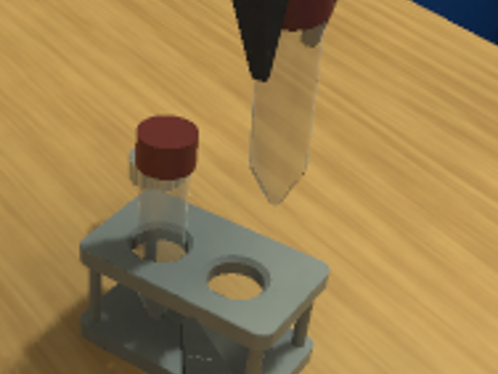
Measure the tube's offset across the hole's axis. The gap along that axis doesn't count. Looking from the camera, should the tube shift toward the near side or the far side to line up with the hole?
Far side
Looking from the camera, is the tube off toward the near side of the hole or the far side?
Near side
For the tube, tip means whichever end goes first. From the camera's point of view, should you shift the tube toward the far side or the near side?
The far side
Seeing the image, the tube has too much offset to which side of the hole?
The right
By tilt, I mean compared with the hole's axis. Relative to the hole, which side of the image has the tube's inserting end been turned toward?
Right
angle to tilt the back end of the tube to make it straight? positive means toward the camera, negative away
-11°
